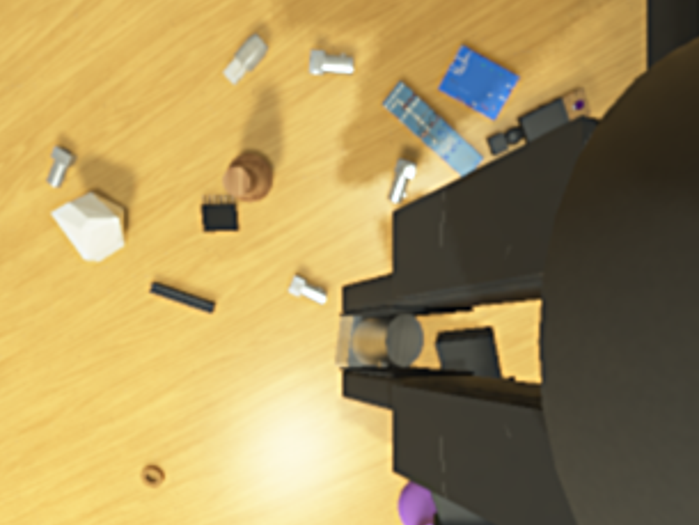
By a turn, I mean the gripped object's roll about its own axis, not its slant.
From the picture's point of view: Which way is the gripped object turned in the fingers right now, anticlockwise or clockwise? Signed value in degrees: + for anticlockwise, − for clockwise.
-9
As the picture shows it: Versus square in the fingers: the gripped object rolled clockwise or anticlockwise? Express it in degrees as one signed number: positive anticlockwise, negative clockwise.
-9
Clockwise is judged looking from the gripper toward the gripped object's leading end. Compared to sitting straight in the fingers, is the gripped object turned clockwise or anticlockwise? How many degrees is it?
9° clockwise
